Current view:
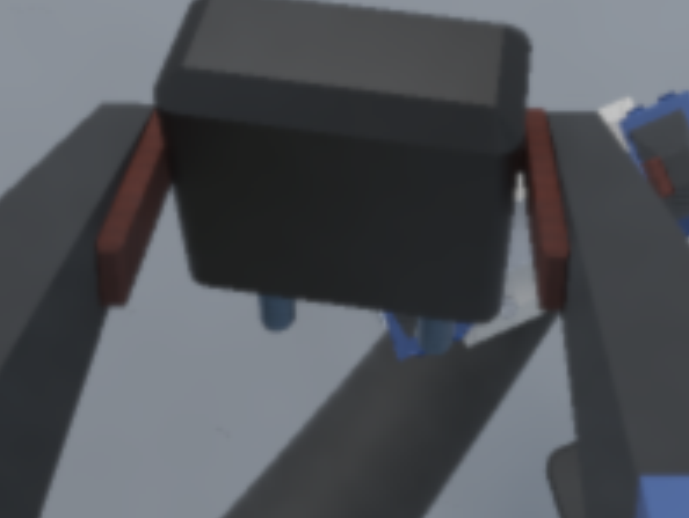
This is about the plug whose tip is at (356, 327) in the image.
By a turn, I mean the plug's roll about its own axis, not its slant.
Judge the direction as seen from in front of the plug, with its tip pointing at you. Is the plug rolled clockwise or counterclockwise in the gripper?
Counterclockwise
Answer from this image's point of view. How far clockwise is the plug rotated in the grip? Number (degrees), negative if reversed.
7
